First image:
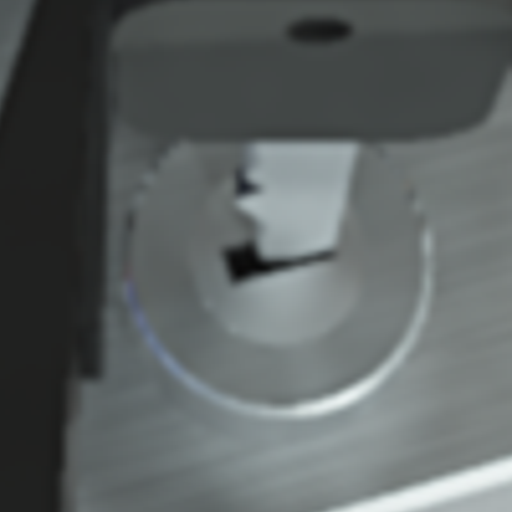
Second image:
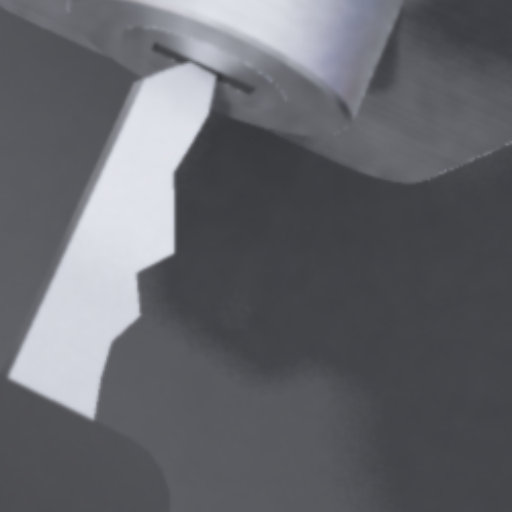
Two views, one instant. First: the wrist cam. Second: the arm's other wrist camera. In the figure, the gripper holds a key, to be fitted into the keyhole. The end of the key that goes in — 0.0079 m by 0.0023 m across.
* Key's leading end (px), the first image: [279, 243]
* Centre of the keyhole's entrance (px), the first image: [278, 253]
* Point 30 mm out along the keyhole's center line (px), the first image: [299, 117]
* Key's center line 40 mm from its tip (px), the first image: [310, 48]
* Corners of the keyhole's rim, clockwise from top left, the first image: [220, 249], [324, 220], [335, 256], [230, 286]
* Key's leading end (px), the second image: [197, 70]
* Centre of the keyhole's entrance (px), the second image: [202, 68]
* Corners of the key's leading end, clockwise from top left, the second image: [179, 65], [190, 62], [215, 76], [204, 78]
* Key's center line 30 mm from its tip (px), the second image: [37, 425]
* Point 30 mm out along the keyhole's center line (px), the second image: [42, 426]
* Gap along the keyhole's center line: 0.2 mm
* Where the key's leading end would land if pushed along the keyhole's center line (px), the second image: [198, 68]
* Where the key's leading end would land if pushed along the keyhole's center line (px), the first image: [279, 244]
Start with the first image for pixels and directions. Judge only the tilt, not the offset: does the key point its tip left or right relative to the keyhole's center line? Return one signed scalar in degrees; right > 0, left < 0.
0.0
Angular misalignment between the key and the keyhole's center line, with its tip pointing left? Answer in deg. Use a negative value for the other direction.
0.0
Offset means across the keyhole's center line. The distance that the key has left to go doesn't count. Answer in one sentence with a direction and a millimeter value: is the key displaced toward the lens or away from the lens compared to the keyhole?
It is displaced 0.7 mm away from the lens.
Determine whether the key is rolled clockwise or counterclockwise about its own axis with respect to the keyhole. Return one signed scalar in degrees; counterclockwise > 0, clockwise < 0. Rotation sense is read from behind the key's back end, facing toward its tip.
-15.5
